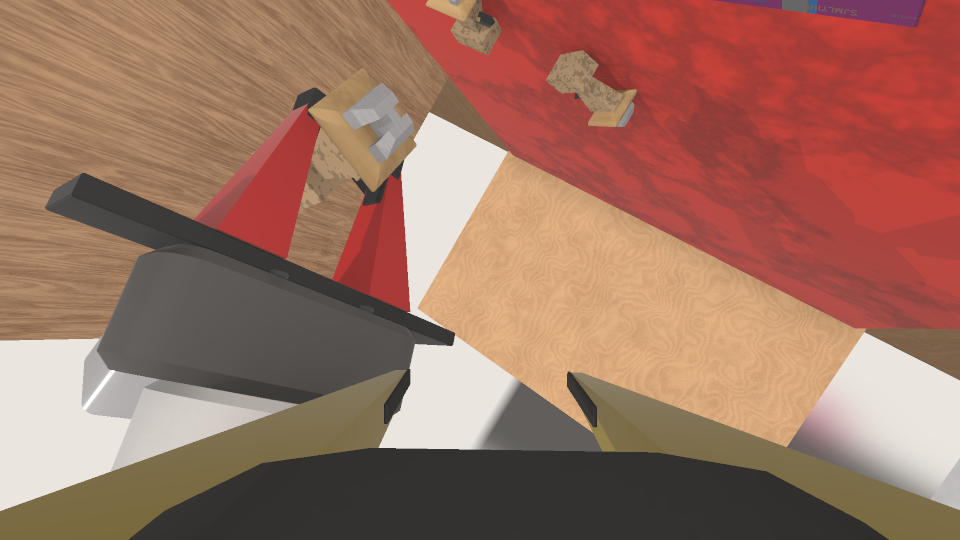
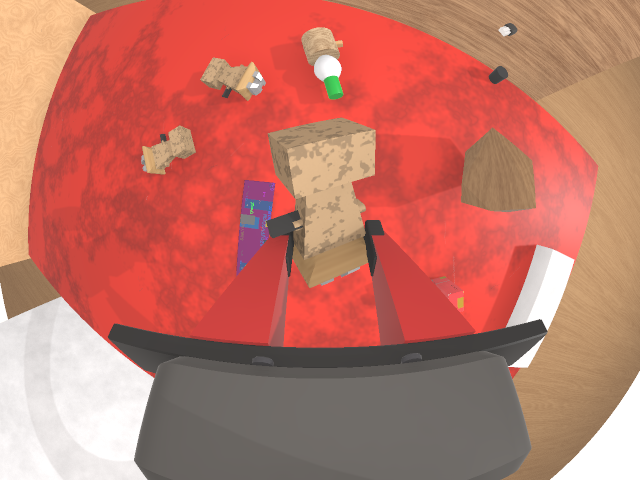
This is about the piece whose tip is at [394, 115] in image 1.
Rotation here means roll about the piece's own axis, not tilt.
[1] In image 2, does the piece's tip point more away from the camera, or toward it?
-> Away
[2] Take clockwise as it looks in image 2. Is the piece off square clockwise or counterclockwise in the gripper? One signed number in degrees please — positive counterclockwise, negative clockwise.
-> 25
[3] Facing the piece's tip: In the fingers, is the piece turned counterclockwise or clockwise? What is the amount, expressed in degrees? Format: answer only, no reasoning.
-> Clockwise, 25°
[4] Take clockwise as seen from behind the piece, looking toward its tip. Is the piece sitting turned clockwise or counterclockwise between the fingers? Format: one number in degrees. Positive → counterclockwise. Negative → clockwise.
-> 25
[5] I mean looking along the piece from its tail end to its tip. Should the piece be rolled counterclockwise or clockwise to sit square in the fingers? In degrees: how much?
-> Clockwise, 25°
